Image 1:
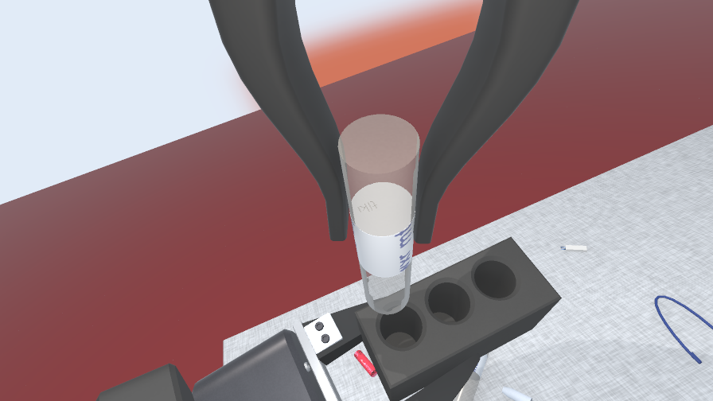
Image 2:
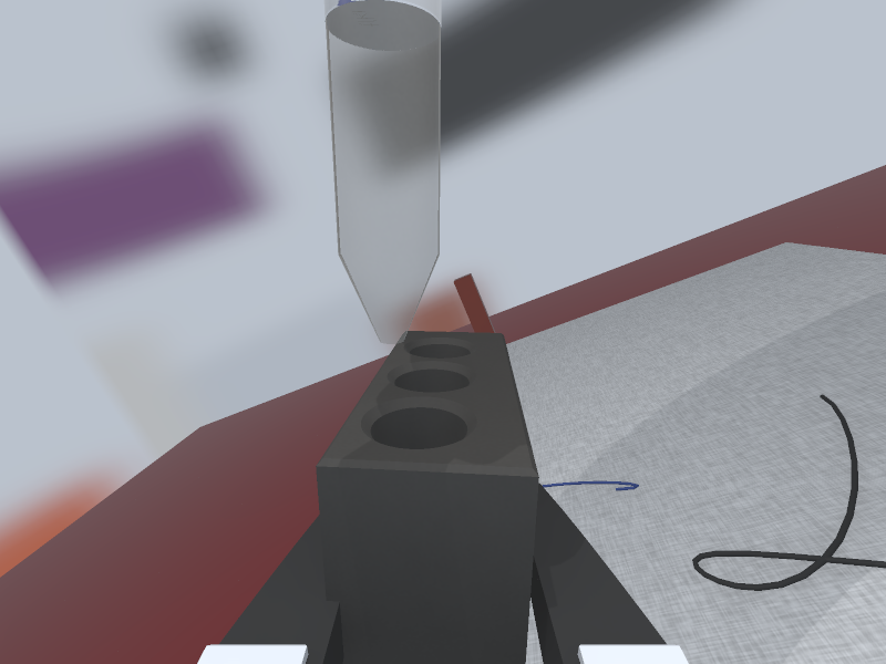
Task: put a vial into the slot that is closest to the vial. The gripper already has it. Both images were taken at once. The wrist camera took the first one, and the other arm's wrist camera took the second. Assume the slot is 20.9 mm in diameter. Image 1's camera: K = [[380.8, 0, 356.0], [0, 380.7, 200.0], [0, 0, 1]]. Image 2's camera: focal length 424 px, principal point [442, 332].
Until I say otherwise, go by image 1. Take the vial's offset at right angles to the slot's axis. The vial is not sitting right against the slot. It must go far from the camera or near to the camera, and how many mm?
Near to the camera, by 2.3 mm.
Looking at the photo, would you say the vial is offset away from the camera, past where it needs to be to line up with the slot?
Yes
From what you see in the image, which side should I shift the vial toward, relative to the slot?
The right
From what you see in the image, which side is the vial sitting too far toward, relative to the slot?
The left
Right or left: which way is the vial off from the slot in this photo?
It's off to the left.
